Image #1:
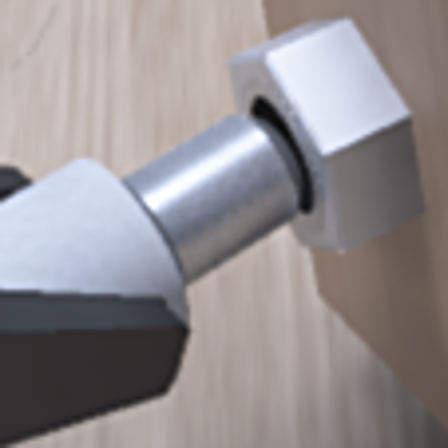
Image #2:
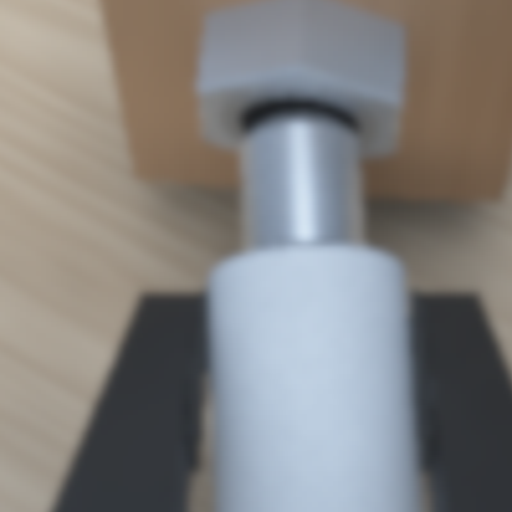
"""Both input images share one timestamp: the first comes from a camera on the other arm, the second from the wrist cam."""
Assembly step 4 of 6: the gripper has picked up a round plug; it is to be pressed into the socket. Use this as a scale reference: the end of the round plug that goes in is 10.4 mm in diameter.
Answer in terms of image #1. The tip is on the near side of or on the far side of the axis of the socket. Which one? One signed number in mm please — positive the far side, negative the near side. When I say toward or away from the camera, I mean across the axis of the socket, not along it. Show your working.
Image #1: tip at (276, 158), socket at (282, 155)
Image #2: tip at (298, 130), socket at (299, 124)
Let g be the gap along the axis, d the offset away from image #1's camera, and s the offset downward in image #1
s ≈ 0.0 mm
In image #1 it looks 0.6 mm out along the axis: 0.96 g + 0.29 d = 0.6
In image #2 it looks 0.0 mm across the axis (right is positive): -0.77 d + 0.64 s = 0.0
Solving: g = 0.6 mm, d = 0.0 mm
Final answer: 0.0

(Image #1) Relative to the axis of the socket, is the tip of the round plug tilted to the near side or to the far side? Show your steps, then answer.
If it were straight, the round plug would be seen about 73° from end-on
It's seen about 70° from end-on
Its back end leans 73 - 70 = 3° to the near side, so its tip points to the far side
Final answer: Far side

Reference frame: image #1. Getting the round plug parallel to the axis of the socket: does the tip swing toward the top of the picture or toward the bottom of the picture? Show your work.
Tip at (276, 158)
10 mm back along its center line: (173, 221)
If it were straight, that would be at (164, 210)
The difference has a component of 13.7 px toward the bottom of the picture
At about 12.21 px/mm, that's 13.7 / 12.21 = 1.1 mm
Its back end leans asin(1.1 / 10) = 6° that way, so its tip points toward the top of the picture
Final answer: Down
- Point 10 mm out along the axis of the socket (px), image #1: (171, 207)
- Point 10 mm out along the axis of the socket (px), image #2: (290, 225)
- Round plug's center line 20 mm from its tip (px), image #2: (309, 344)
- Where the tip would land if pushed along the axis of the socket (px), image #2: (299, 124)
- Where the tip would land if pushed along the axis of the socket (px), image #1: (282, 154)
